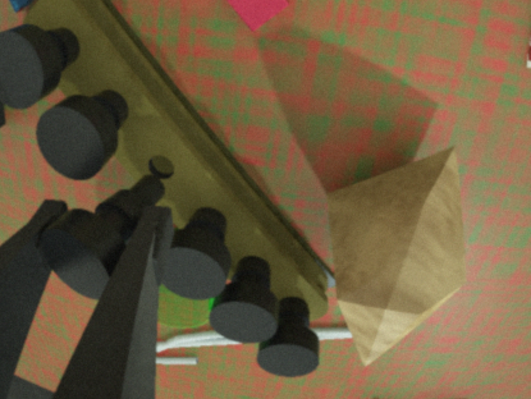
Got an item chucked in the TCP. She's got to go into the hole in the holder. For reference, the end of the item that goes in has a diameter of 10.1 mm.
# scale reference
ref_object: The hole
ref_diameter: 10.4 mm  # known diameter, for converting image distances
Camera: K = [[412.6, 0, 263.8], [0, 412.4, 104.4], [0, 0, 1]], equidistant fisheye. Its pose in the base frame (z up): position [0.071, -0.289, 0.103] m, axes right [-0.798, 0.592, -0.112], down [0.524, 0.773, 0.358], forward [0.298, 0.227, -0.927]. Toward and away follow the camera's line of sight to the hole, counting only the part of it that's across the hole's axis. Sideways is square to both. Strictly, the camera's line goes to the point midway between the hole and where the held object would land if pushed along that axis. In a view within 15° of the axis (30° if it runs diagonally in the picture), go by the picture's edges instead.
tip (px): (153, 186)
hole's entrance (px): (161, 167)
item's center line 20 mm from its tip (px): (121, 217)
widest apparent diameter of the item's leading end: 27 px
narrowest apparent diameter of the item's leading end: 19 px
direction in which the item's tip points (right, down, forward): [0.29, -0.34, 0.89]
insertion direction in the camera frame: [0.11, -0.36, 0.93]
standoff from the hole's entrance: 1.3 cm
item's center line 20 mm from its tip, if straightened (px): (132, 219)
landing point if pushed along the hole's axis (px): (164, 168)

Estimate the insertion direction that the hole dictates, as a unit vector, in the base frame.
[0.00, 0.00, -1.00]

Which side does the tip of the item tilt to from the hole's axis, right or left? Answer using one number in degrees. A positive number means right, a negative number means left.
8.6

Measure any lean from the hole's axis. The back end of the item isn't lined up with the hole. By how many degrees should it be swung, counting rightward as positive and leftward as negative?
+8.6°

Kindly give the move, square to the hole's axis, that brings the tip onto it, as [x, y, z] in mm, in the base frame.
[1.0, -1.1, 0.0]

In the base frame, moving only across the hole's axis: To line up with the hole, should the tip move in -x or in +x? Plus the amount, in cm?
0.1 cm +x

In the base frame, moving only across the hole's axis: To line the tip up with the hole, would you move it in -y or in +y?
-y
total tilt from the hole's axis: 10.5°
